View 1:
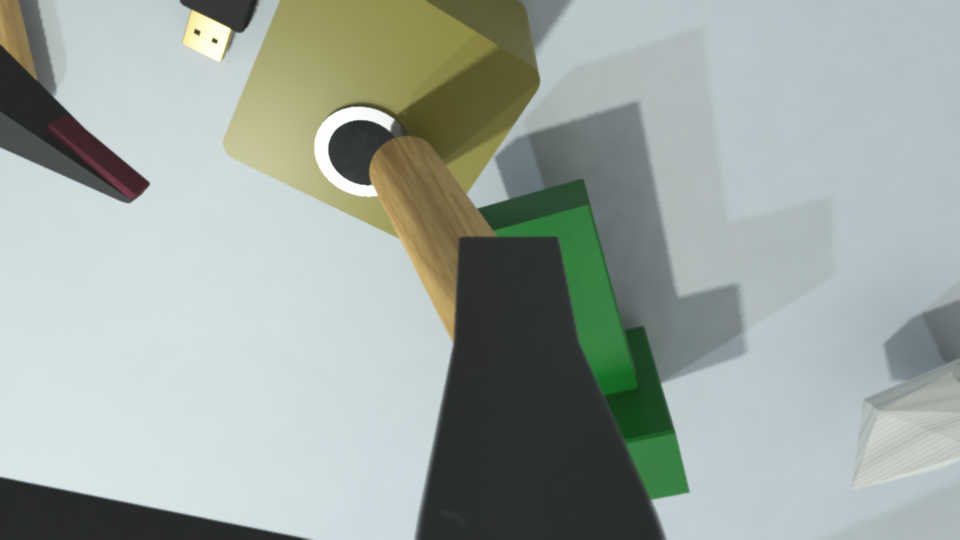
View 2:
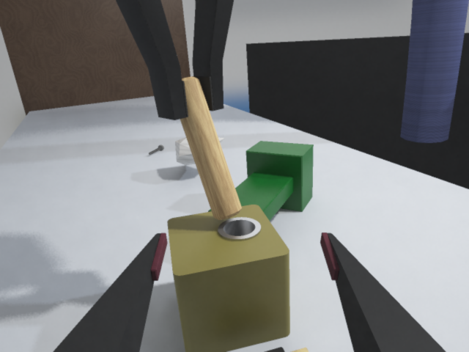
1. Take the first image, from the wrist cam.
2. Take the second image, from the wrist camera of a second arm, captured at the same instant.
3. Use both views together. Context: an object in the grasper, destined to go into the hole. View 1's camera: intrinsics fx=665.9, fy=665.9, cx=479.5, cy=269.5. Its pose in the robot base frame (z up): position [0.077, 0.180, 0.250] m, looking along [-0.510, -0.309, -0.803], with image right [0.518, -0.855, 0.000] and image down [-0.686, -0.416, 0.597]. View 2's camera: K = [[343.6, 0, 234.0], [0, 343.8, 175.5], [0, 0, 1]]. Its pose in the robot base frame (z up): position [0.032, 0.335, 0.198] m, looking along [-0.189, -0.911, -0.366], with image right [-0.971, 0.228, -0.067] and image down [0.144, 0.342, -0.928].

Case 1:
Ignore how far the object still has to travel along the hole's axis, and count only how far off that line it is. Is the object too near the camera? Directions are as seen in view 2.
No
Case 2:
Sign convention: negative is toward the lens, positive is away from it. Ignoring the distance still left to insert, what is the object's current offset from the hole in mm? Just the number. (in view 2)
8
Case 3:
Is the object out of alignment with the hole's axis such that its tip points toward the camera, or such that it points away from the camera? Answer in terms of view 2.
toward
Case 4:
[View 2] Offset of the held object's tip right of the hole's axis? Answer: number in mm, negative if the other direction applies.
-6
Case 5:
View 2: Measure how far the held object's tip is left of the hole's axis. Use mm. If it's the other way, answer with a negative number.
6
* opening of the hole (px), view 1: (364, 153)
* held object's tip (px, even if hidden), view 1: (402, 165)
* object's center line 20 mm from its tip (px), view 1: (425, 204)
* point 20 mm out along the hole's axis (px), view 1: (352, 193)
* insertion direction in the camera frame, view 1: [0.00, -0.60, 0.80]
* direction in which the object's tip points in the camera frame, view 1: [-0.35, -0.55, 0.76]
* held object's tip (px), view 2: (228, 215)
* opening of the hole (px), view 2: (239, 227)
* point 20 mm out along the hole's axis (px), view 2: (237, 196)
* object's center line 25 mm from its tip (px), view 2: (215, 175)
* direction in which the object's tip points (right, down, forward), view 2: [0.31, 0.94, 0.11]
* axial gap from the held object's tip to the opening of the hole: 4 mm
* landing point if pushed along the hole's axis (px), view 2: (229, 221)
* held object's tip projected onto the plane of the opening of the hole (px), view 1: (403, 158)
